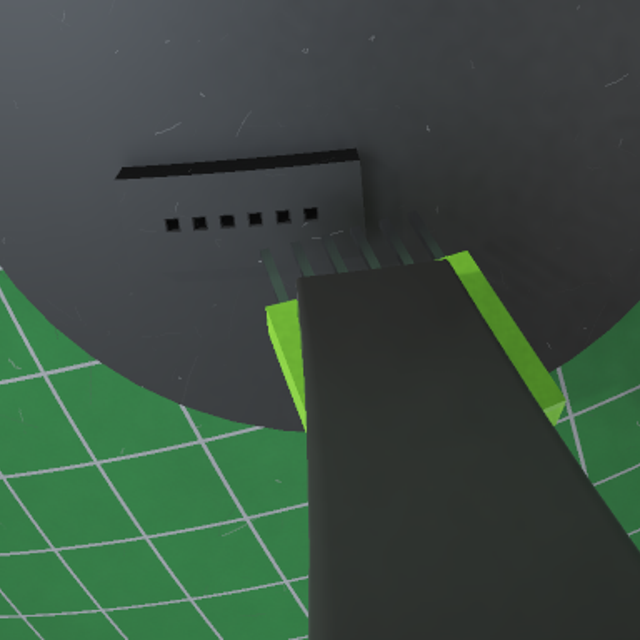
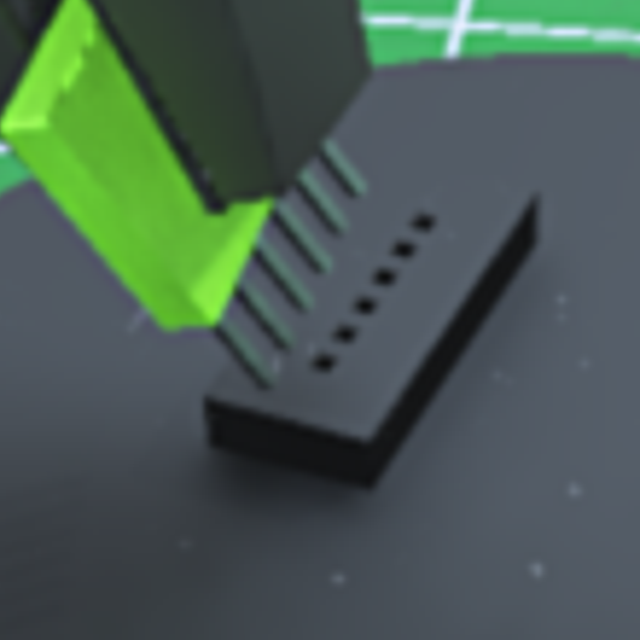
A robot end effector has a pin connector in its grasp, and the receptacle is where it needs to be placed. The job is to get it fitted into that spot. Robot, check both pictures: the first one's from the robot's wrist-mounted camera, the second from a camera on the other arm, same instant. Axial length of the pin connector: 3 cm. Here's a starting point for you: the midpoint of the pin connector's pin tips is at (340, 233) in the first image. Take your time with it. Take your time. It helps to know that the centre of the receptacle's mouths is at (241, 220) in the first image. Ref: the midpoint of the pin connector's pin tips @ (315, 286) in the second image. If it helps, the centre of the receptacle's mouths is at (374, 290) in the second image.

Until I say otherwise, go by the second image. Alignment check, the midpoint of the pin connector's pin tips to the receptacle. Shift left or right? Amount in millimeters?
Right, 4.2 mm

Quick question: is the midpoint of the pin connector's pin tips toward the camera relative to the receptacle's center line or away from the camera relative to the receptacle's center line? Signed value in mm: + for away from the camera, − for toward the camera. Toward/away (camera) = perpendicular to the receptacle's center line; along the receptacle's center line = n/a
-11.1

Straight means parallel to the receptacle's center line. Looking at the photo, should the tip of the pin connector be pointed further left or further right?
It should be pointed further left.

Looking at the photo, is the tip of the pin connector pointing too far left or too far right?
It's pointing too far right.

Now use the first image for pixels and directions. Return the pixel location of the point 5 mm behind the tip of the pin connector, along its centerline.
(355, 265)

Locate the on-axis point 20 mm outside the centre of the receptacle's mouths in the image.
(230, 296)

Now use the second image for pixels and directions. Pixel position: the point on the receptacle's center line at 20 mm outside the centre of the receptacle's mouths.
(360, 71)

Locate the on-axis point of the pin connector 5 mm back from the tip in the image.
(278, 241)

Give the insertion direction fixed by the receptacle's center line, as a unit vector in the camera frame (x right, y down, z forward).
[0.09, 0.79, 0.61]

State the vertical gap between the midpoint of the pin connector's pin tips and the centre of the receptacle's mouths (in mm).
9.7 mm

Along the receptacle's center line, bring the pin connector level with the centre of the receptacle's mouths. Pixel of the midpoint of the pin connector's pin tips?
(322, 391)

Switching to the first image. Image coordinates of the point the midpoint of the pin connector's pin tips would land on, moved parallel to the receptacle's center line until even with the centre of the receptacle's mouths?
(334, 202)
